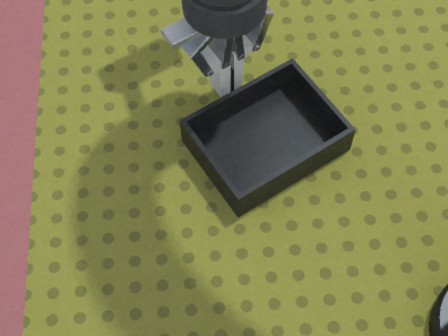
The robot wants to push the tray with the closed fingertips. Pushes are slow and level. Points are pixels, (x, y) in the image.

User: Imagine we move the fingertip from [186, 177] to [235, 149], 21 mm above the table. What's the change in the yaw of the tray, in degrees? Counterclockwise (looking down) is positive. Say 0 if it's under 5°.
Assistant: 0
